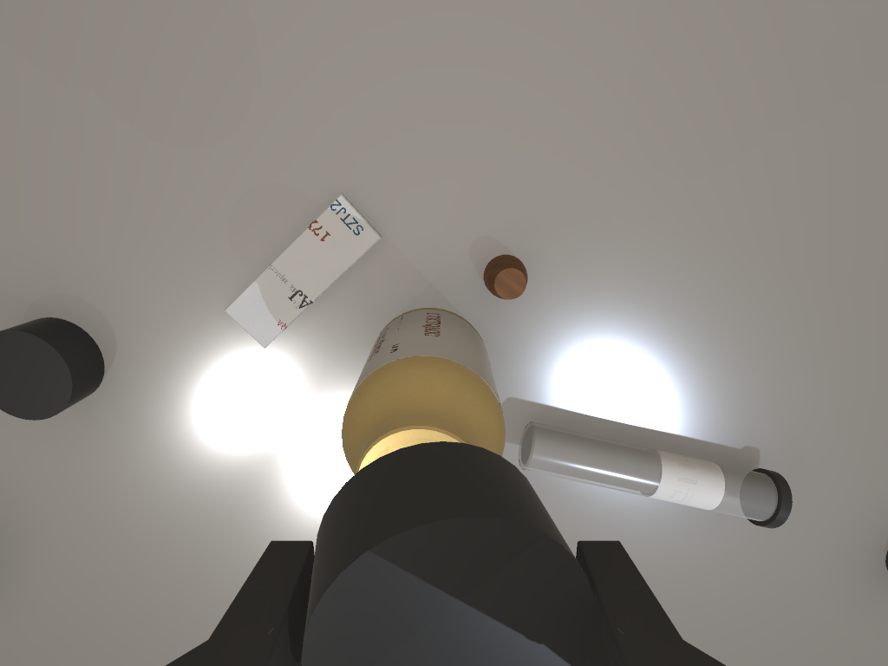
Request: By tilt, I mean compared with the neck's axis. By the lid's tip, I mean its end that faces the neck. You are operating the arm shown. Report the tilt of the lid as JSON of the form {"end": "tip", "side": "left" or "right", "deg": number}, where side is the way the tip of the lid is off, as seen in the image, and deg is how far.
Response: {"end": "tip", "side": "left", "deg": 9}
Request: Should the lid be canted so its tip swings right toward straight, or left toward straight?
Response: Right
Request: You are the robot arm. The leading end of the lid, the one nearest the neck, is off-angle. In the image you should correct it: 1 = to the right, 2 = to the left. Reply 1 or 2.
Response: 1
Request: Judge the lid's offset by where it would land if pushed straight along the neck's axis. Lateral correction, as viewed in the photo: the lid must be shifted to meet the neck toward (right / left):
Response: Left
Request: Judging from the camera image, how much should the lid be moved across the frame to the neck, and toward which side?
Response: 4.1 mm toward the left
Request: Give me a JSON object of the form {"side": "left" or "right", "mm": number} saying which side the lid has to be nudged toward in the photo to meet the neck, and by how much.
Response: {"side": "left", "mm": 4.1}
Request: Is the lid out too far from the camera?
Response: No
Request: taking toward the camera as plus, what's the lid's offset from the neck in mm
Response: +19.3 mm
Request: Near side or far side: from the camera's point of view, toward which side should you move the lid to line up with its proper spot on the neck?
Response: Far side
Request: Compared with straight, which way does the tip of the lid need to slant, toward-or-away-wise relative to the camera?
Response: Toward the camera
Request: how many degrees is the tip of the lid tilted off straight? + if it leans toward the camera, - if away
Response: -2°
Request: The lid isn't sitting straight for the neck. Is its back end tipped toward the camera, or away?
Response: Toward
